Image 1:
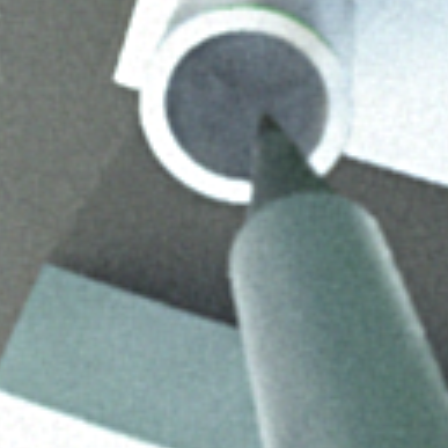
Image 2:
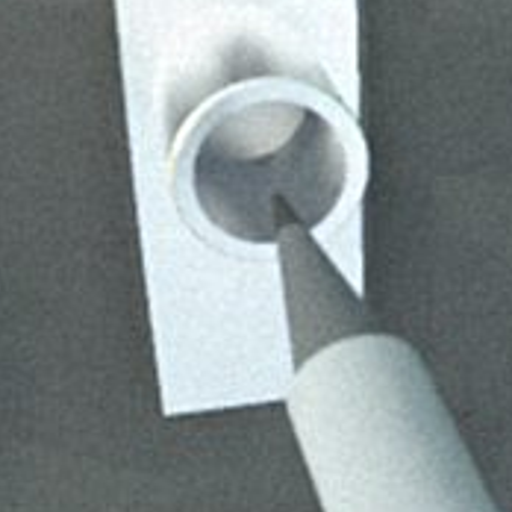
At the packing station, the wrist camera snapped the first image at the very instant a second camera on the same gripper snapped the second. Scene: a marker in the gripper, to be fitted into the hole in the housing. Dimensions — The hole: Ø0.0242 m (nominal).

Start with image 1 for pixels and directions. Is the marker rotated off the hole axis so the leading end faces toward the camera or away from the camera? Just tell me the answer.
away
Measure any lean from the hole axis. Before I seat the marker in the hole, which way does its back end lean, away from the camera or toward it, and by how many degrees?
Toward the camera, by 2 degrees.
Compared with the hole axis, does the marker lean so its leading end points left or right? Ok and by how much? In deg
left, 10°
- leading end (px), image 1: (265, 118)
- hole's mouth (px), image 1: (245, 107)
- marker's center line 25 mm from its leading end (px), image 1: (288, 196)
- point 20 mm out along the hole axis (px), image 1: (232, 168)
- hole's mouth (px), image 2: (270, 174)
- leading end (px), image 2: (276, 197)
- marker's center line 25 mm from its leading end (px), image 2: (319, 302)
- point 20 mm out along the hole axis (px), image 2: (294, 233)
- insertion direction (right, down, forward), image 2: [-0.23, -0.36, 0.90]
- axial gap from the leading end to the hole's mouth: 2.1 mm
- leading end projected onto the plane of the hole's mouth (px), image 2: (273, 191)
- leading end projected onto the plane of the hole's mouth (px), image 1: (266, 112)
